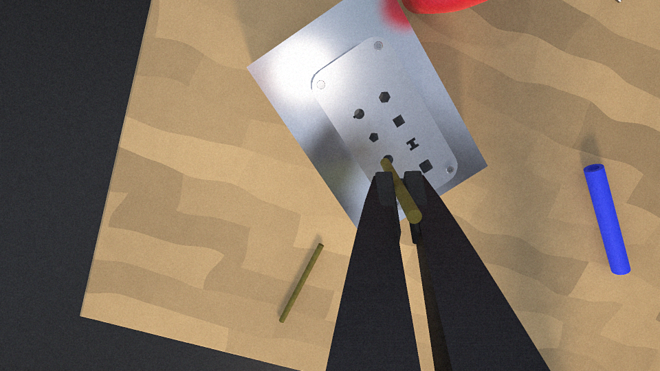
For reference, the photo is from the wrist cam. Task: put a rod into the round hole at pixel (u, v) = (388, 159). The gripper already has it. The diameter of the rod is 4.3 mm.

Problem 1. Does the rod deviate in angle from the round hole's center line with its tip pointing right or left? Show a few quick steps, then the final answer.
Tip at (385, 162)
50 mm back along its center line: (403, 195)
If it were straight, that would be at (414, 194)
The difference has a component of 11.2 px left
At about 2.95 px/mm, that's 11.2 / 2.95 = 3.8 mm
Its tail end leans asin(3.8 / 50) = 4° that way, so its tip points right
So: right
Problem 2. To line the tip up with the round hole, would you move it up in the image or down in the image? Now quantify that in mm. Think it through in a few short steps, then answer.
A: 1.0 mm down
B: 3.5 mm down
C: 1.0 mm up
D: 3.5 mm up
Tip at (385, 162), round hole at (388, 159)
Gap along the axis ≈ 22.0 mm
Pushed straight in, it lands at (376, 153)
Its miss has a component of 6.7 px up in the image
Scale that way ≈ 1.94 px/mm
Offset = 6.7 / 1.94 = 3.5 mm
So: B
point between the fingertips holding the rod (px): (397, 177)
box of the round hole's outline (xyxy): [382, 154, 393, 165]
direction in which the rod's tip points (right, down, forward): [0.01, -0.28, 0.96]
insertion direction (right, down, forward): [-0.07, -0.27, 0.96]
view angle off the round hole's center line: 17°
